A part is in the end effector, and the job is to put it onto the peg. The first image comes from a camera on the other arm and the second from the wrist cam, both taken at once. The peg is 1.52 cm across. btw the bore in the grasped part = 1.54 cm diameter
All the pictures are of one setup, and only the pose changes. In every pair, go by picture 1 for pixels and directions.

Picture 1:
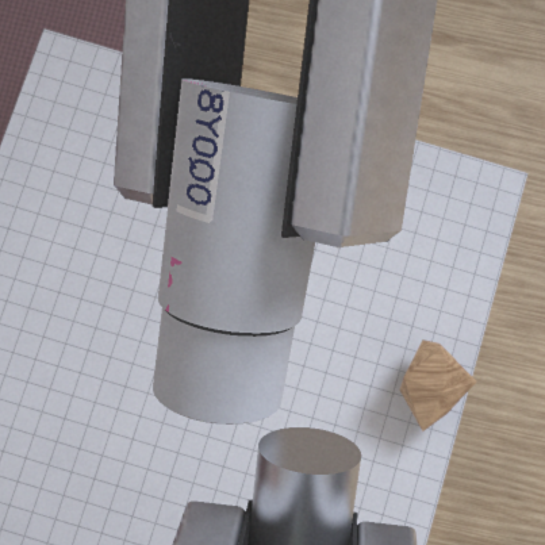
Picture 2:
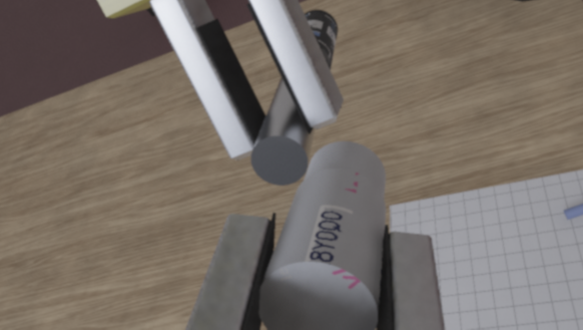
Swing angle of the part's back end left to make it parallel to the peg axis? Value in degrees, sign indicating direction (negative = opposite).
+3

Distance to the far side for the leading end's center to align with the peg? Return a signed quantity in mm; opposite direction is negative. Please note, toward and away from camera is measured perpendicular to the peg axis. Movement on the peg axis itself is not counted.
-10
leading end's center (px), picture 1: (218, 394)

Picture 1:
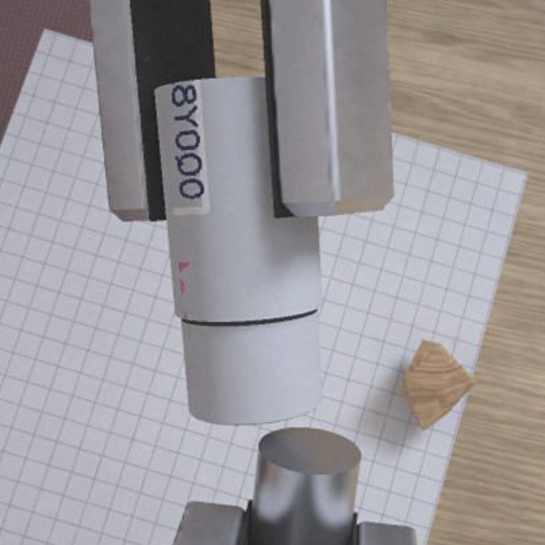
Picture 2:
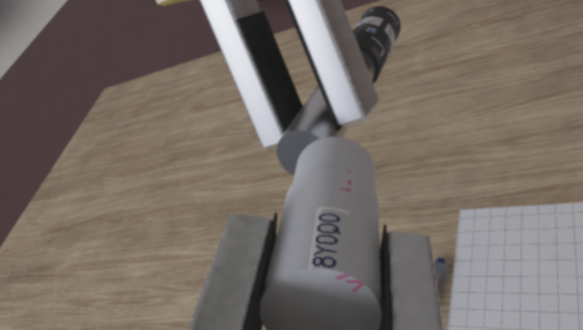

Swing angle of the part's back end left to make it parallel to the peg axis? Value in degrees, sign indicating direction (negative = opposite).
-10

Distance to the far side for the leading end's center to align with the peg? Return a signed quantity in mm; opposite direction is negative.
-5
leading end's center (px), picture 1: (256, 404)

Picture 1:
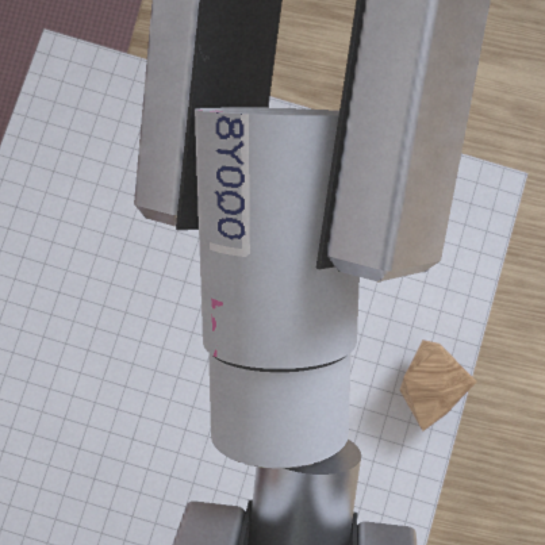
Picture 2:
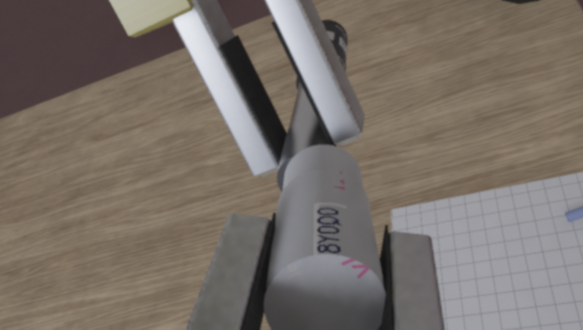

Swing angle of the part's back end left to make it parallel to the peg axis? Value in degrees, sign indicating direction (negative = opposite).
-6

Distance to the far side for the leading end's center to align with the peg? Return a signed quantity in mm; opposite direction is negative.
-1
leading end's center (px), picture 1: (280, 434)
